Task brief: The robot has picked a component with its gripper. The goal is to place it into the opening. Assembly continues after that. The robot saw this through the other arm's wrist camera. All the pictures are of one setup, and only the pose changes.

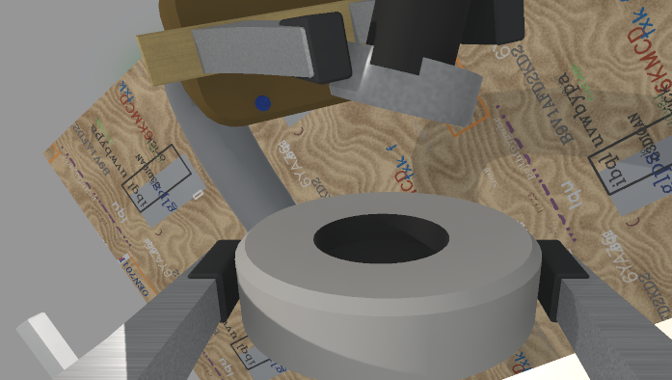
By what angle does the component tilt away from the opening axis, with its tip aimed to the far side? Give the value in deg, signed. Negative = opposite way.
-6.1

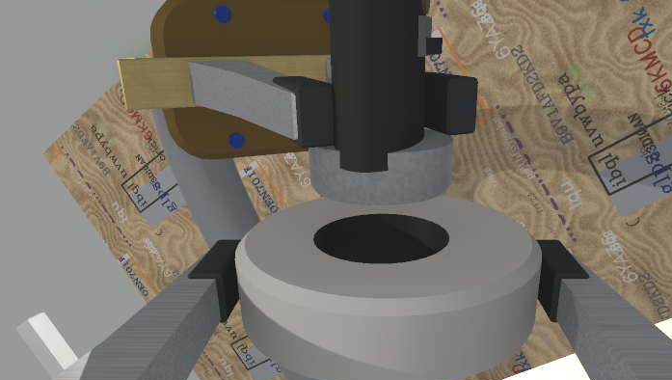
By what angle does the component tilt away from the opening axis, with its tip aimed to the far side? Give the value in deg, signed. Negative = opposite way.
0.0

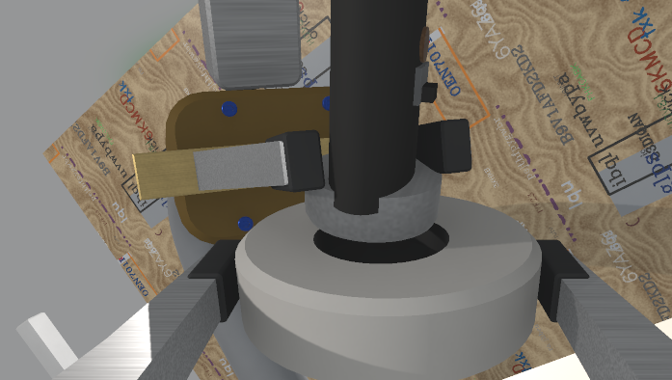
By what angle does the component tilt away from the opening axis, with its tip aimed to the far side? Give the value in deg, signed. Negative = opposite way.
+5.8

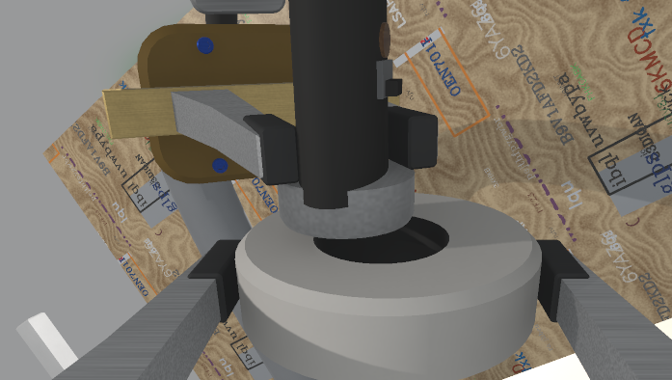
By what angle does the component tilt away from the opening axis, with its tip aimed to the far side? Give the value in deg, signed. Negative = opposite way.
0.0

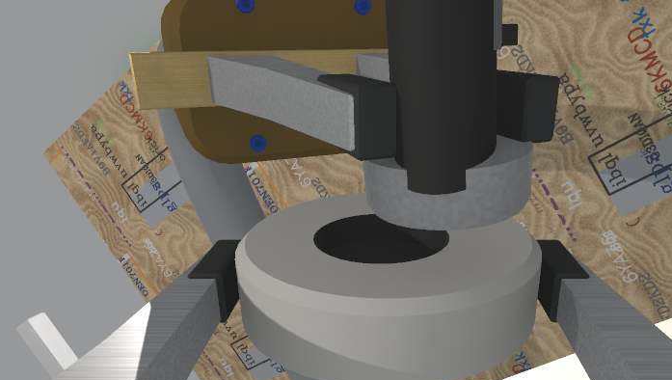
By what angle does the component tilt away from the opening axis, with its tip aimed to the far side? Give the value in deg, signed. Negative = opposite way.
+2.6

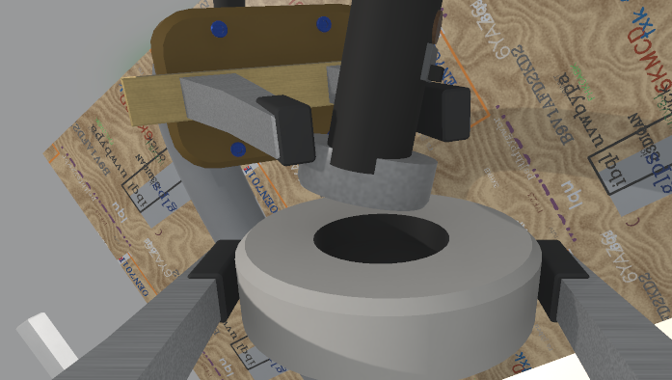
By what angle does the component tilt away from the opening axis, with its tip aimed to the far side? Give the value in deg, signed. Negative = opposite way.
-4.9

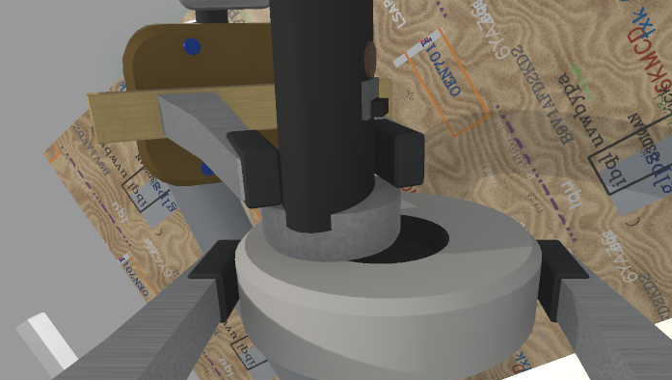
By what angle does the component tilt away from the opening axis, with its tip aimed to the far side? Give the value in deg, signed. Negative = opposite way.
+1.4

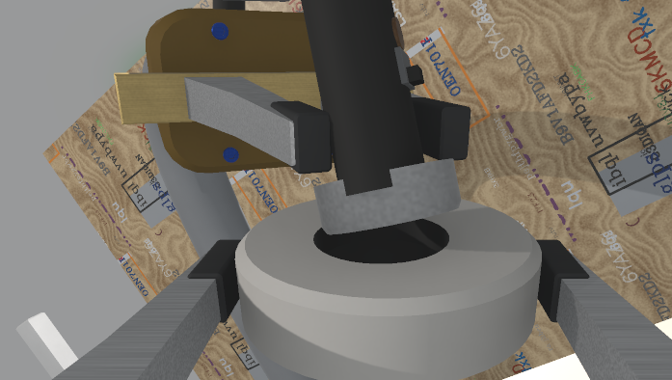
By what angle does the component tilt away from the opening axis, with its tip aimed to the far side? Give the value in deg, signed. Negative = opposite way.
-16.2
